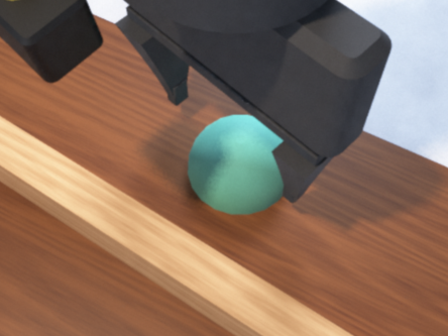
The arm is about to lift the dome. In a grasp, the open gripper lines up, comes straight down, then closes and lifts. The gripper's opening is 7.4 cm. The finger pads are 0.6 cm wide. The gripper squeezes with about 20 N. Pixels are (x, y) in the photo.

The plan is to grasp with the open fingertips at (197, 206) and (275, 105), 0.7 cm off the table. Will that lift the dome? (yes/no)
yes
